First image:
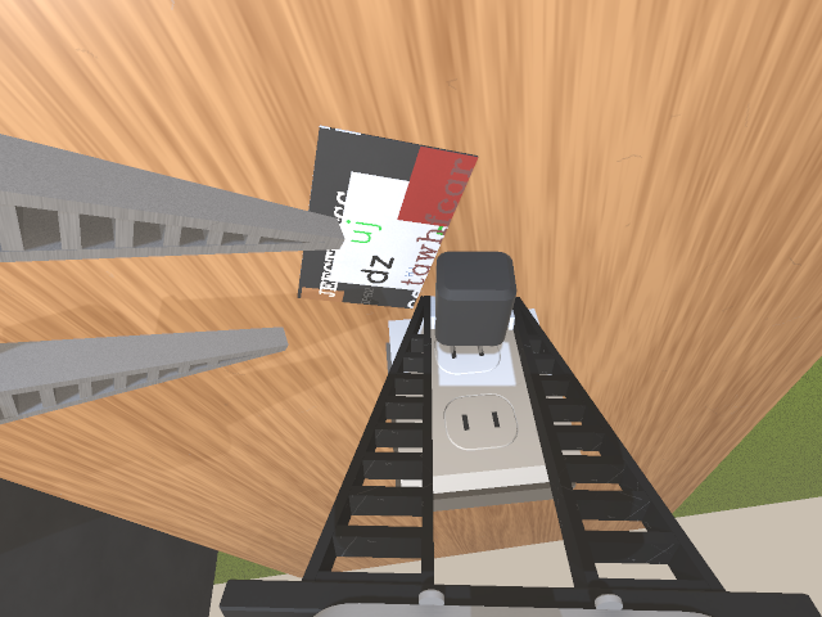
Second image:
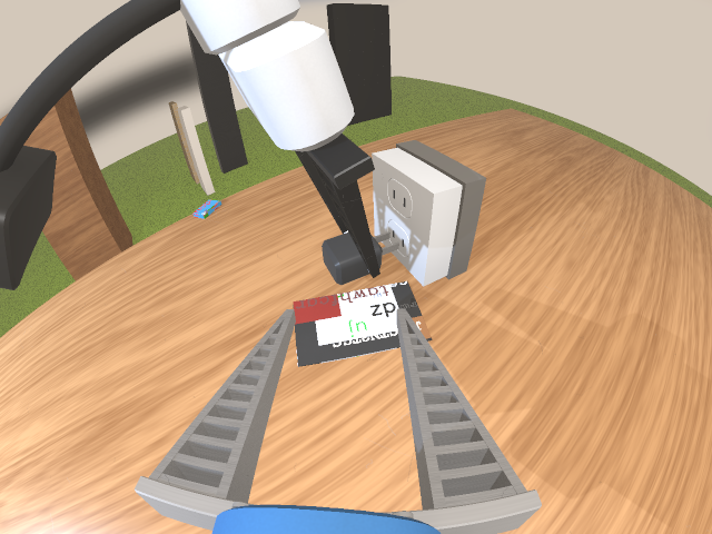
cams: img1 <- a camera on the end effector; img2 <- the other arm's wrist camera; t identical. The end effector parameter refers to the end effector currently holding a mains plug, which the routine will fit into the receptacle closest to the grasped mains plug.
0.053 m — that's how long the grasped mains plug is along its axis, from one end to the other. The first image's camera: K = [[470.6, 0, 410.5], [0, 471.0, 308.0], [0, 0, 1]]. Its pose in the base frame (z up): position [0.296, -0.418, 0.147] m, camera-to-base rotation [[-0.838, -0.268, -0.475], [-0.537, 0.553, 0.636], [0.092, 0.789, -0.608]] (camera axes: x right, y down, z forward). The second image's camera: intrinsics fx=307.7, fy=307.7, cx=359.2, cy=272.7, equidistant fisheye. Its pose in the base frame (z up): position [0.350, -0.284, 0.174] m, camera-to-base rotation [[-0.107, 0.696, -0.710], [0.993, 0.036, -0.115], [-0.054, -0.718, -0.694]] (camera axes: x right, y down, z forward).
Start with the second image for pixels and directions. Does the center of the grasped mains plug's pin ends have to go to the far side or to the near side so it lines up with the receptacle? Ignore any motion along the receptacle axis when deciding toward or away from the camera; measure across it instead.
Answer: Far side

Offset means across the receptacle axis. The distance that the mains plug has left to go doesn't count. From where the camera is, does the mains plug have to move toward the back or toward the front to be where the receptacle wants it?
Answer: back

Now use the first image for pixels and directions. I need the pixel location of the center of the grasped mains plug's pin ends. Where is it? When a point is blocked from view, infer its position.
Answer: (465, 347)

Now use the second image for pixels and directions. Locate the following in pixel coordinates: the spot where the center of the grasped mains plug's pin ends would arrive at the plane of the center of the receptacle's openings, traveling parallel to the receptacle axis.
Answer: (399, 238)

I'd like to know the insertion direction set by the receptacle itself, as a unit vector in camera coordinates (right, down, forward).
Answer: [0.89, -0.36, 0.30]

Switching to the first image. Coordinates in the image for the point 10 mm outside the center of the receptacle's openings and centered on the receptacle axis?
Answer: (468, 338)

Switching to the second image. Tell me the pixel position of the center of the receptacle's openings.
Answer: (398, 238)

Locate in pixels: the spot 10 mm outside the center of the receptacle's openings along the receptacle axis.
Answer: (386, 242)

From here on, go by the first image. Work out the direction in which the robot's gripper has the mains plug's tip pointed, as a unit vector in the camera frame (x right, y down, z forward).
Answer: [0.02, 0.60, 0.80]

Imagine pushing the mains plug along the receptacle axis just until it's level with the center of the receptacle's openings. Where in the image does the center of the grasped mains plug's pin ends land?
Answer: (464, 352)

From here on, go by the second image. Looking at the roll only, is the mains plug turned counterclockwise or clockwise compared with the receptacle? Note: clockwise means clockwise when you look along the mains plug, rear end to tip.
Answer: Clockwise

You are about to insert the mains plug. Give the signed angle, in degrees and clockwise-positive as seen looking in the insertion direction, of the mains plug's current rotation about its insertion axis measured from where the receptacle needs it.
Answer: +7°

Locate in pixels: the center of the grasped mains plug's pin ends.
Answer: (394, 240)

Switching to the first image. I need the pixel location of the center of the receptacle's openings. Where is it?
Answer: (466, 350)

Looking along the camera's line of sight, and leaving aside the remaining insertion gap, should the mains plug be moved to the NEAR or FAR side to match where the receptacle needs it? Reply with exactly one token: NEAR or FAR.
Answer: FAR

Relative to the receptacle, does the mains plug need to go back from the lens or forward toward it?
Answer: Back from the lens, 1.2 mm.
